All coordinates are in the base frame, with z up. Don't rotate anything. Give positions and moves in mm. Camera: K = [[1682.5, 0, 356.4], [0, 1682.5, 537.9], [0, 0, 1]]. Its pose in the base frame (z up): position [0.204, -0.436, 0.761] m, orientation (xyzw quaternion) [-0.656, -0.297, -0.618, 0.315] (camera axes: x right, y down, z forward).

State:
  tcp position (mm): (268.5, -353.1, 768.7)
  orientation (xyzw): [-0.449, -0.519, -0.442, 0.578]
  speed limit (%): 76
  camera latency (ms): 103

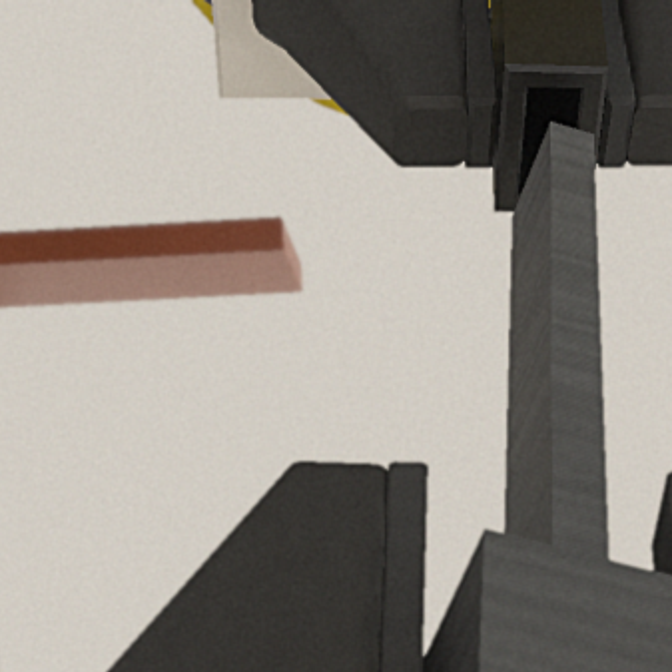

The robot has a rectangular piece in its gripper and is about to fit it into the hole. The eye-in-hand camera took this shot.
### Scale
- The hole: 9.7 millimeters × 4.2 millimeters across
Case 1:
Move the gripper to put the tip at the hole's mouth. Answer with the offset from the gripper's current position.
(-0.5, 4.0, 0.1)
